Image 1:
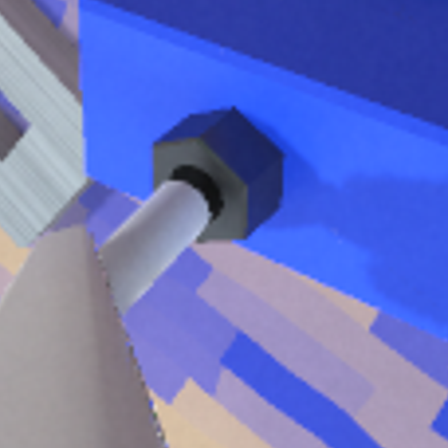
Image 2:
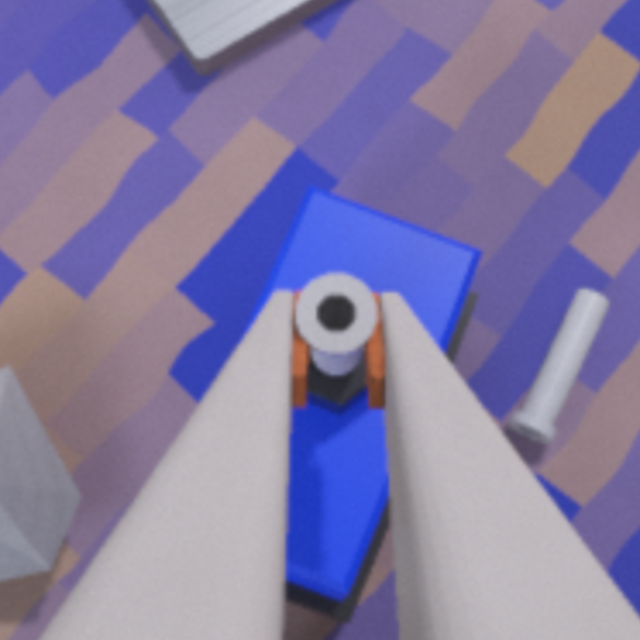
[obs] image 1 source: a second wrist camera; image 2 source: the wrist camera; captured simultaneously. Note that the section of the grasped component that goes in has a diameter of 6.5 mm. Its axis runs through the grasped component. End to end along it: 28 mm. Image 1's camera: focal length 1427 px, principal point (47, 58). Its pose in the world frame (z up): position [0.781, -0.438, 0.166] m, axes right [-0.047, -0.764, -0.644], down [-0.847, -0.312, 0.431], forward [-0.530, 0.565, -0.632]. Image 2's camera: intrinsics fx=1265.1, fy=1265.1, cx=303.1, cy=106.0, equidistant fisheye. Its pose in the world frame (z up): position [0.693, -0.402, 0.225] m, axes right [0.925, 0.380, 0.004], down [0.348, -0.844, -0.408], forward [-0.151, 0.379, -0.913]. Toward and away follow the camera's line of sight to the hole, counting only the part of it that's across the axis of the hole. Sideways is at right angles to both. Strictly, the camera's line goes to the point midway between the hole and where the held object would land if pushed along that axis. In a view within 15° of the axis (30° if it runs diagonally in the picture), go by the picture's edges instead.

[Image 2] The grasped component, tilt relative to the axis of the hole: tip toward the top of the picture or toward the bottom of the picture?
Up
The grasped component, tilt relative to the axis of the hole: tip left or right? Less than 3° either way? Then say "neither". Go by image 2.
neither
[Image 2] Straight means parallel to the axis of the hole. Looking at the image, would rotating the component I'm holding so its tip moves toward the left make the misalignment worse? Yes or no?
No
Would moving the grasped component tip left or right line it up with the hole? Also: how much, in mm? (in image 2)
0 mm
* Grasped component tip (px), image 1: (183, 206)
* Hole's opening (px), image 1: (196, 193)
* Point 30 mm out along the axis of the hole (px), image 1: (17, 344)
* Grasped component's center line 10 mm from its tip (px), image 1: (134, 256)
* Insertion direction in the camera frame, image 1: [0.64, -0.43, 0.63]
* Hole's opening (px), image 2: (334, 350)
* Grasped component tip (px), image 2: (336, 350)
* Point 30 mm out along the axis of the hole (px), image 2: (342, 288)
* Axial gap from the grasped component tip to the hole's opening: 3 mm
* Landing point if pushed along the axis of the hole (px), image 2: (336, 355)
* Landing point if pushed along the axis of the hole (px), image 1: (200, 191)
